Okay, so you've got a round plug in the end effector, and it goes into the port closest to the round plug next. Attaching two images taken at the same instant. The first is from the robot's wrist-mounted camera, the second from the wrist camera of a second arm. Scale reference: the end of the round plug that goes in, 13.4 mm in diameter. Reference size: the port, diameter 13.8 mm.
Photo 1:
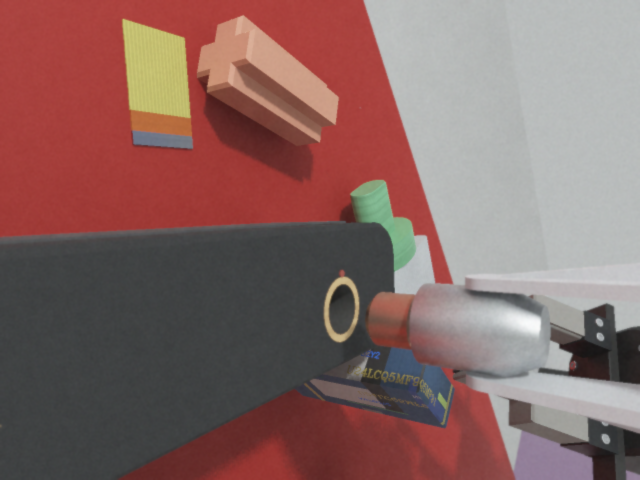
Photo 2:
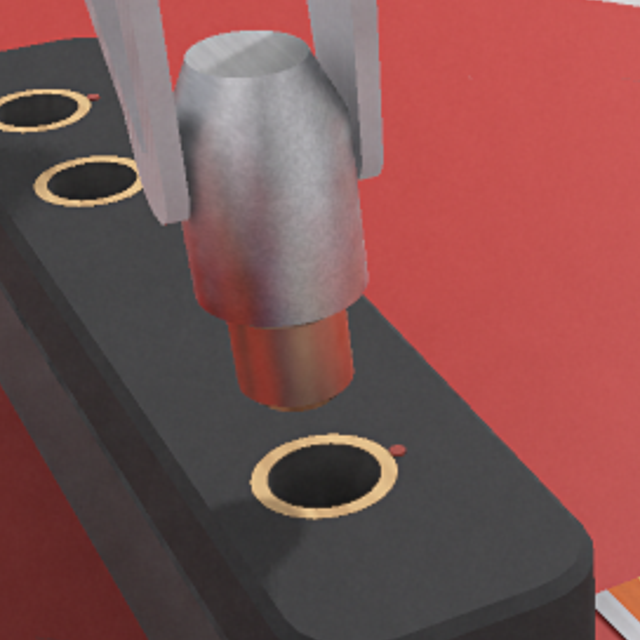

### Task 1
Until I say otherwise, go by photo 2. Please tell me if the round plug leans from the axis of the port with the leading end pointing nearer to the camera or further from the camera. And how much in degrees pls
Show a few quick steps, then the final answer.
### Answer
If it were straight, the round plug would be seen about 58° from end-on
It's seen about 58° from end-on
Its back end leans 58 - 58 = 0°
So: 0°
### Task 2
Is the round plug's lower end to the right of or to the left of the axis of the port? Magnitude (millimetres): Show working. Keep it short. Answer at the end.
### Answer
Leading end at [298, 390], port at [324, 475]
Gap along the axis ≈ 11.1 mm
Pushed straight in, it lands at [309, 467]
Its miss has a component of 13.3 px to the left
Scale that way ≈ 8.37 px/mm
Offset = 13.3 / 8.37 = 1.6 mm
So: Left, 1.6 mm
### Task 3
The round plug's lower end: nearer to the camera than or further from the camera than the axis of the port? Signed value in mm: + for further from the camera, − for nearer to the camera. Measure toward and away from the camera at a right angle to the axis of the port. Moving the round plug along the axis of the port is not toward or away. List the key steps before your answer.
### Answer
Photo 2: leading end at [298, 390], port at [324, 475]
Photo 1: leading end at [374, 317], port at [342, 309]
Let g be the gap along the axis, d the offset away from photo 2's camera, and s the offset to the right in photo 2
s ≈ -1.6 mm
In photo 2 it looks 10.2 mm out along the axis: 0.82 g + 0.57 d = 10.2
In photo 1 it looks 8.3 mm out along the axis: 0.85 g - 0.53 d + 0.04 s = 8.3
Solving: g = 11.1 mm, d = 2.0 mm
So: 2.0
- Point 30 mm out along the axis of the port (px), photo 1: [449, 319]
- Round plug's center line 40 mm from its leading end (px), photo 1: [544, 335]
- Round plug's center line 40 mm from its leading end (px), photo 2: [247, 54]
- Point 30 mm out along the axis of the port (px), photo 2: [291, 249]
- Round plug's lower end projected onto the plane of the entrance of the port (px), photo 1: [337, 314]
